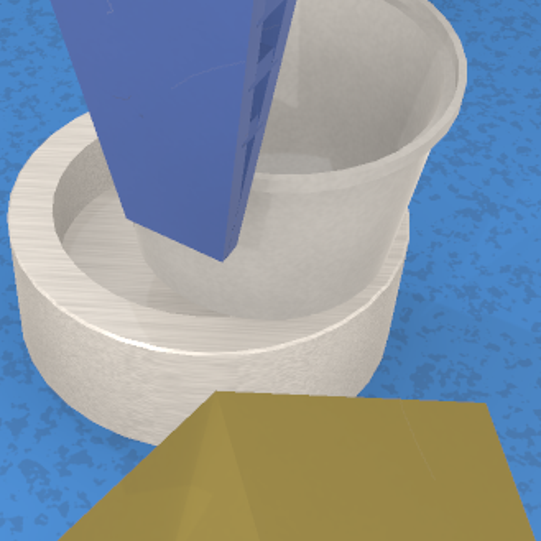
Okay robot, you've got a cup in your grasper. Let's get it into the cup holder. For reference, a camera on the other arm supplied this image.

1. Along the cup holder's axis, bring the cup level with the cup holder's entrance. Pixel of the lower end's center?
x=261, y=234

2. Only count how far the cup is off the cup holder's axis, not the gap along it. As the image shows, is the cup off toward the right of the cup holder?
Yes

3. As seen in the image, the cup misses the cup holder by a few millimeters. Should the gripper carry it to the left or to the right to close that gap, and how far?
To the left, 8.4 mm

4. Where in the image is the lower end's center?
x=262, y=221

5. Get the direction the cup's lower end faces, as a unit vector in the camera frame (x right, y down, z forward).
[0.01, 0.66, 0.75]

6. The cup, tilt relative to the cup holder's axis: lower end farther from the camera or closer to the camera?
Farther

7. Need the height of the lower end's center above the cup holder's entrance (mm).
2.6

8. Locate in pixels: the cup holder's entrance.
x=207, y=202

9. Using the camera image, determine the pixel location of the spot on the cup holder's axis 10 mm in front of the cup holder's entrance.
x=209, y=151

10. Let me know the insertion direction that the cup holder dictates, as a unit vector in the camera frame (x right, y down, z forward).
[0.01, 0.70, 0.71]

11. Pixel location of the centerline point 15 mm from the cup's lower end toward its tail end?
x=269, y=144

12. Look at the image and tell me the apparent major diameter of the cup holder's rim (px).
311

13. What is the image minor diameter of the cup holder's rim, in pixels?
205

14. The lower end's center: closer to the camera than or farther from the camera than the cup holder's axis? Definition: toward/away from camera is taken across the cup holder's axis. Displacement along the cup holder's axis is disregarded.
Closer

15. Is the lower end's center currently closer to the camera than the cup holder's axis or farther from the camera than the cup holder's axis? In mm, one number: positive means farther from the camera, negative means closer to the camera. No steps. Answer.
-6.4
